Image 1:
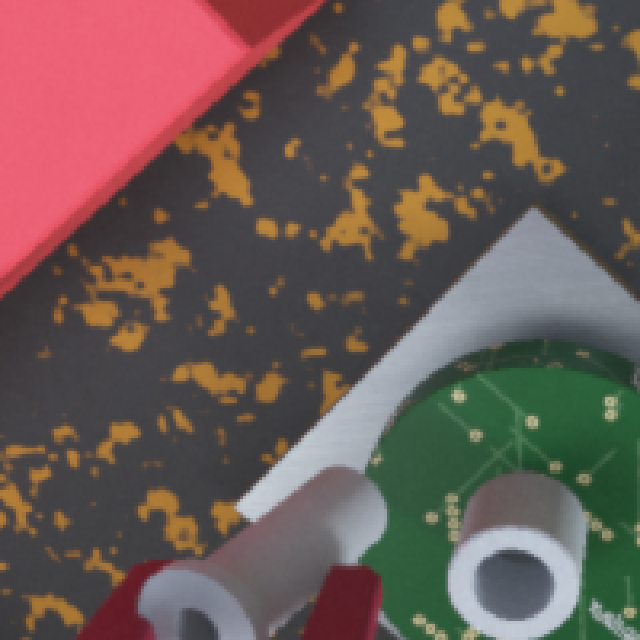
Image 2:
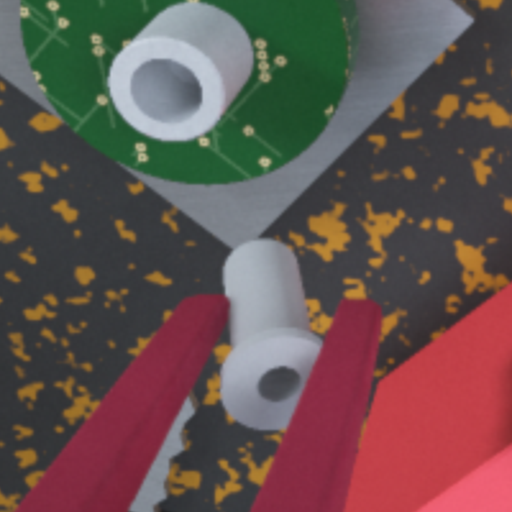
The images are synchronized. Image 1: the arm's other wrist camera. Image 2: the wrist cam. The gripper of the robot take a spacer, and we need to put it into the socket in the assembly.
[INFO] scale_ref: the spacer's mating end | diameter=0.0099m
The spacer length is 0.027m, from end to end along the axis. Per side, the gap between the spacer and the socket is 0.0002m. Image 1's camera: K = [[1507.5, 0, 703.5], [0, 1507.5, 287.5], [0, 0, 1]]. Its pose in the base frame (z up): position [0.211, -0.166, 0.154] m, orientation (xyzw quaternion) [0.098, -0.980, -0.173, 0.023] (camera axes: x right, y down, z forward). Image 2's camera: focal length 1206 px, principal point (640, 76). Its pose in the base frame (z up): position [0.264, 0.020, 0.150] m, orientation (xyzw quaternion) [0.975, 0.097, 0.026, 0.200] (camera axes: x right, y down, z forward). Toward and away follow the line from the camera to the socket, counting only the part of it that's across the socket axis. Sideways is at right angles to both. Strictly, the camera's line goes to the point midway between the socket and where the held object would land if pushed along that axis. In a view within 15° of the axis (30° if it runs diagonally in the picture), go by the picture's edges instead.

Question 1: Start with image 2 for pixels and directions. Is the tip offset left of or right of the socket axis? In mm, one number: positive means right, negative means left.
24.6
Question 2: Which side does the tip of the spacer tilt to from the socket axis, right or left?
Left
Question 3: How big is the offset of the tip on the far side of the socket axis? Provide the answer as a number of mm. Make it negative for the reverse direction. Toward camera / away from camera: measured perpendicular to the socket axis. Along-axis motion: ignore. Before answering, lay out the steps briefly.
Image 2: tip at (260, 270), socket at (166, 91)
Image 1: tip at (347, 506), socket at (513, 585)
Let g be the gap along the axis, d the offset away from image 2's camera, and s the offset to the right in image 2
s ≈ 24.6 mm
In image 2 it looks 11.8 mm out along the axis: 0.52 g + 0.85 d - 0.11 s = 11.8
In image 1 it looks -5.2 mm out along the axis: 0.53 g - 0.78 d - 0.34 s = -5.2
Solving: g = 16.4 mm, d = 7.1 mm
Final answer: 7.1
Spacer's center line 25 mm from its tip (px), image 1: (207, 622)
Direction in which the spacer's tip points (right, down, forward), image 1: [0.33, -0.32, 0.89]
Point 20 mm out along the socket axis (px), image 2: (112, 153)
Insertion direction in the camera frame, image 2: [-0.01, -0.39, 0.92]
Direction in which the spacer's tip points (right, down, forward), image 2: [-0.35, -0.38, 0.86]
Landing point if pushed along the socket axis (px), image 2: (290, 212)
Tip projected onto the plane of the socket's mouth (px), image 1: (376, 441)
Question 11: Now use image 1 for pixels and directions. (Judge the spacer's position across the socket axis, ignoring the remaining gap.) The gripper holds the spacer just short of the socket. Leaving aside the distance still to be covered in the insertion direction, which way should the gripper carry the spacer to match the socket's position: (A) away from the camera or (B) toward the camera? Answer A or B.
A
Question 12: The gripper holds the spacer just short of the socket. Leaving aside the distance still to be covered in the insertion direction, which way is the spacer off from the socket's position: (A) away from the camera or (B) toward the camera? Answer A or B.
B
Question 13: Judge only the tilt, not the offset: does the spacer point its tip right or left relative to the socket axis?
Right
